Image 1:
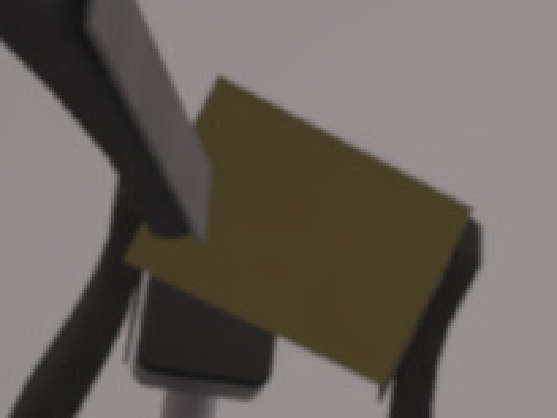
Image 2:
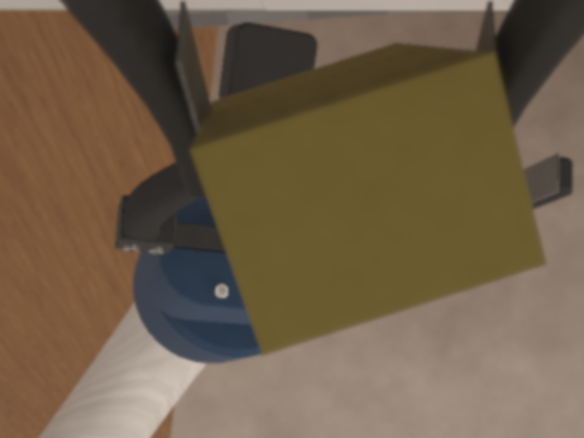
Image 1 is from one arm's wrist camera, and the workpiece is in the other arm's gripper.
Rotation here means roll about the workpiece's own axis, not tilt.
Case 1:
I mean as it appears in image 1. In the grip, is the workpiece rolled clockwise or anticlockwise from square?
clockwise
